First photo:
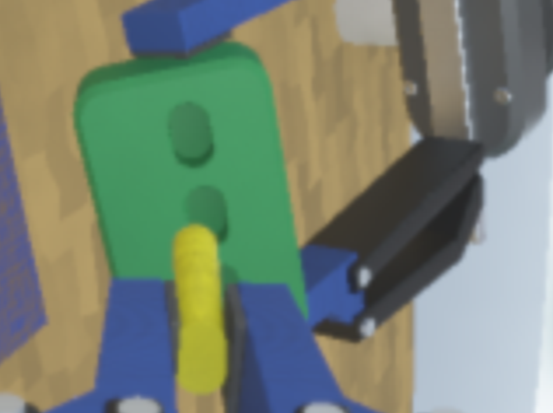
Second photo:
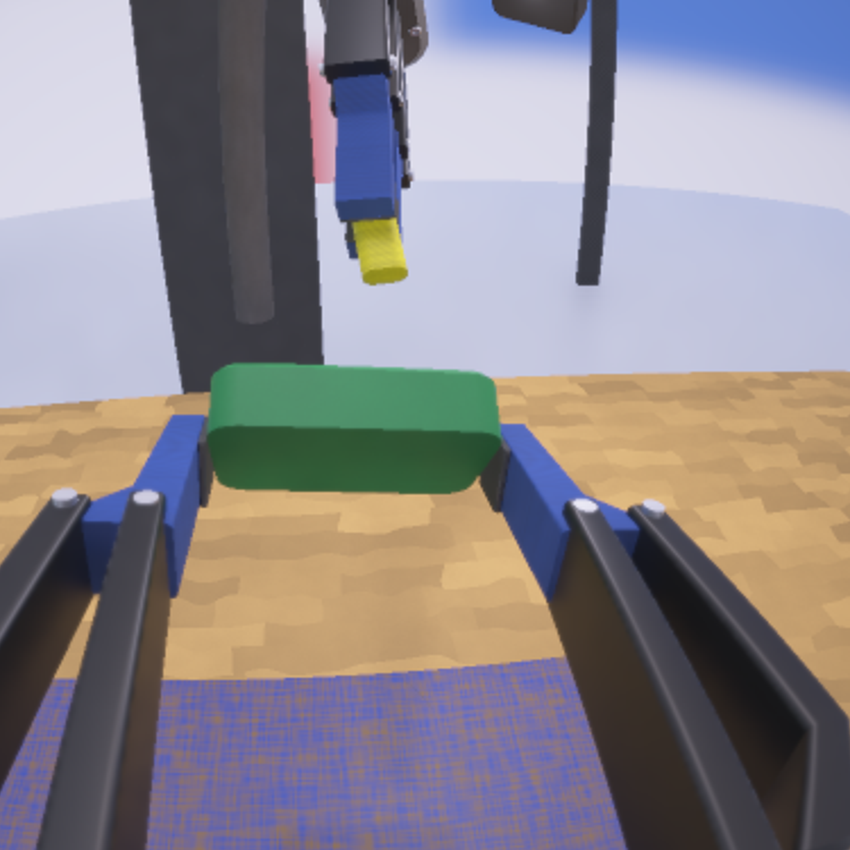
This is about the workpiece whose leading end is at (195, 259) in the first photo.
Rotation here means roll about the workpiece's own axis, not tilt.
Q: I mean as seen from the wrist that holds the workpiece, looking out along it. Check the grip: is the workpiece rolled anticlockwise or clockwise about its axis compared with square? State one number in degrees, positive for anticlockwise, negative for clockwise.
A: 5
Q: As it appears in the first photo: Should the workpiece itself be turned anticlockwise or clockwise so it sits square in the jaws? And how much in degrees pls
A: clockwise, 5°
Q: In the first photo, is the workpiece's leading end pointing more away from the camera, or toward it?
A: away
